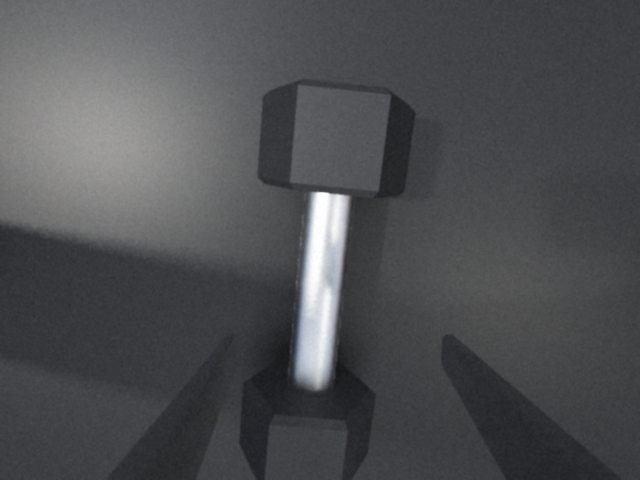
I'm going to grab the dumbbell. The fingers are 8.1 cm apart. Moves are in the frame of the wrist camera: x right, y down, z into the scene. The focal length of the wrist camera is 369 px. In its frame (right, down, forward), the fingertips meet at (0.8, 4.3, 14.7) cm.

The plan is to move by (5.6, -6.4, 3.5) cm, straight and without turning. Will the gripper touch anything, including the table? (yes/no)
yes

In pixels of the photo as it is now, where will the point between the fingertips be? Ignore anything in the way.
(448, 198)

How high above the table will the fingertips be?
2.3 cm

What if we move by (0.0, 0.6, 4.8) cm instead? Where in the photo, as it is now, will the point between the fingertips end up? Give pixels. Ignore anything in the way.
(335, 332)

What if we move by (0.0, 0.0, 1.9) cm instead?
(336, 336)

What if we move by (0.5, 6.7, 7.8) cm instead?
(341, 420)

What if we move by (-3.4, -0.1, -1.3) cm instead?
(247, 357)
